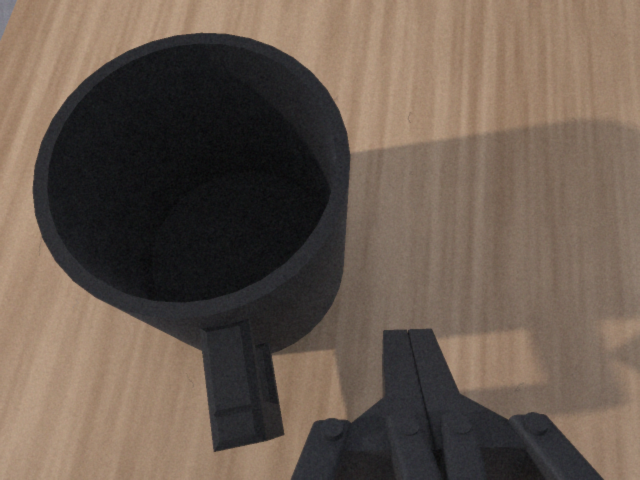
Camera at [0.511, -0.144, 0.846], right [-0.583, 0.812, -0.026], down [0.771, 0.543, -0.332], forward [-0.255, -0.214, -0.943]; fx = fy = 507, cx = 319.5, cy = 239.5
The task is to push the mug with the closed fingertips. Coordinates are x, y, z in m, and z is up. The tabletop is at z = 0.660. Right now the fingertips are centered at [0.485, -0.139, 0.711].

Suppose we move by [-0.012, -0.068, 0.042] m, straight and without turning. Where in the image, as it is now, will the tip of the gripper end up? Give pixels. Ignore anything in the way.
[198, 93]

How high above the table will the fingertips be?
0.093 m

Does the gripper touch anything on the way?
Yes

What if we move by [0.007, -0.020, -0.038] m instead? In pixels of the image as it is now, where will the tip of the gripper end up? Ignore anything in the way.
[330, 343]

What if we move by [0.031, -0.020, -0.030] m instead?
[283, 405]

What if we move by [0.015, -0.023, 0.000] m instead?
[301, 342]

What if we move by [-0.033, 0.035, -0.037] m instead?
[534, 340]

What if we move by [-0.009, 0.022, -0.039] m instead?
[463, 378]

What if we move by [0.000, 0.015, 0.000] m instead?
[455, 380]
